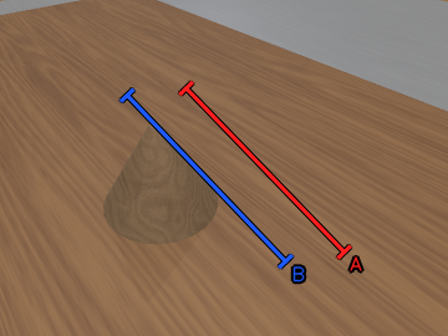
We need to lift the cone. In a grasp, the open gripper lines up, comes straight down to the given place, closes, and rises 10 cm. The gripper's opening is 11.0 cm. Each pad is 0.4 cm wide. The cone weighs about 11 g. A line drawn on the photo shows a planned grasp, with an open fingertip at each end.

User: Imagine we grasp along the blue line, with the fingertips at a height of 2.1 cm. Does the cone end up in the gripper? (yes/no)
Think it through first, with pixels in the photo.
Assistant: Open fingertips: [127, 95] and [285, 261]
Way in: clear.
The fingers overlap it by 0.5 cm from their tips.
They only catch its edge, so the first finger pushes it aside.
Answer: no
